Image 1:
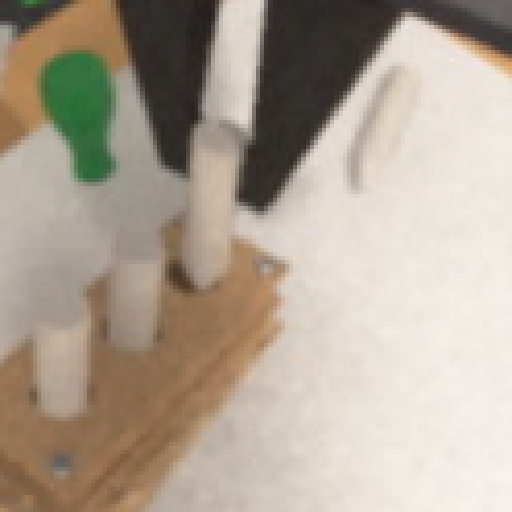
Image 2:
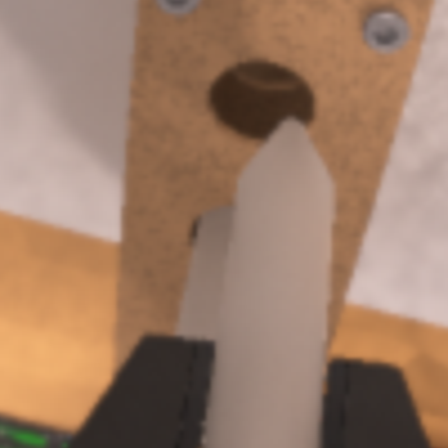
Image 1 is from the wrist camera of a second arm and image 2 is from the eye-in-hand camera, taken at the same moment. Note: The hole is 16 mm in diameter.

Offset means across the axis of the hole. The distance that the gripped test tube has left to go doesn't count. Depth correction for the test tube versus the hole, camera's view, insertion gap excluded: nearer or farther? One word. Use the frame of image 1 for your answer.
farther
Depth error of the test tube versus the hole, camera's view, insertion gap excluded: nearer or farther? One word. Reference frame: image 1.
nearer
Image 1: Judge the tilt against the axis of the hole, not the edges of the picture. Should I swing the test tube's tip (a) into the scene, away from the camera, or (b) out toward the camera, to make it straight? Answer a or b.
b
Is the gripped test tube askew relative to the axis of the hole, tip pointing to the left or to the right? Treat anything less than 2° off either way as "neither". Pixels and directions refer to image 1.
neither
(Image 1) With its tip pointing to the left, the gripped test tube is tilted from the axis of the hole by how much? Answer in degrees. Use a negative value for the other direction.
-1
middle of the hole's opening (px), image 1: [193, 274]
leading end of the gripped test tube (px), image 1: [201, 286]
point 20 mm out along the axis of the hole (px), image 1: [200, 223]
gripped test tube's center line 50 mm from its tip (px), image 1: [217, 160]
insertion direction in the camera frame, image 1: [-0.15, 0.67, 0.72]
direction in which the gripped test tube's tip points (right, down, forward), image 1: [-0.12, 0.60, 0.79]
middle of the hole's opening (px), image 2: [261, 105]
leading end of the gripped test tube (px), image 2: [292, 127]
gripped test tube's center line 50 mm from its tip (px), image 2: [262, 430]
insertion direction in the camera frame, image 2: [0.07, -0.67, 0.74]
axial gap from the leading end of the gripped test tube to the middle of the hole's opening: 0 mm
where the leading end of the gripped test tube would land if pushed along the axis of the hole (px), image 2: [292, 126]
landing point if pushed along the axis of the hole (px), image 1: [201, 287]
